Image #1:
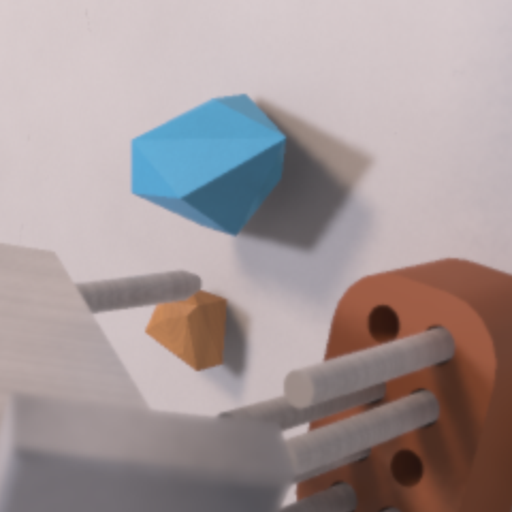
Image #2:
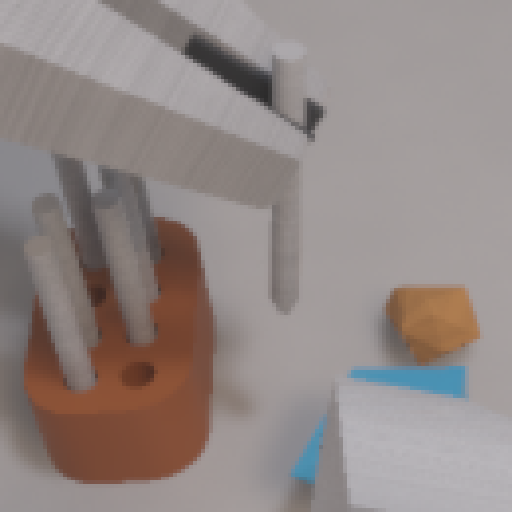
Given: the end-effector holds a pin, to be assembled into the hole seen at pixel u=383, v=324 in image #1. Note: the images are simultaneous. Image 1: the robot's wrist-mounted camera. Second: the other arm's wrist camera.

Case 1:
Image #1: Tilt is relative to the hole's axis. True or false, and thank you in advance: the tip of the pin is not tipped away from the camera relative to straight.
True
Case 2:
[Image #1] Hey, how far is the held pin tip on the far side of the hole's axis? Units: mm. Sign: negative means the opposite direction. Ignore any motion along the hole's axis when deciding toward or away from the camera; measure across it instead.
25.5
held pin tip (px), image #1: [197, 282]
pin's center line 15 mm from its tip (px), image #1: [121, 293]
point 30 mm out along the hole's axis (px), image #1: [258, 356]
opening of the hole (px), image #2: [137, 374]
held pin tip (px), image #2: [284, 309]
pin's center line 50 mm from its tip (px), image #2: [289, 68]
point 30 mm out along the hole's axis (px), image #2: [104, 256]
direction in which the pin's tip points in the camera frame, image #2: [-0.03, 0.71, 0.70]
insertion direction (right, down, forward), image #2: [0.10, 0.67, 0.74]
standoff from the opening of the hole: 13.9 mm
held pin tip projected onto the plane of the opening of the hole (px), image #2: [293, 362]
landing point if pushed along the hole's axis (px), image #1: [252, 273]
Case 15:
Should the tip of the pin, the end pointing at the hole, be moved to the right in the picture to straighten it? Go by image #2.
Yes
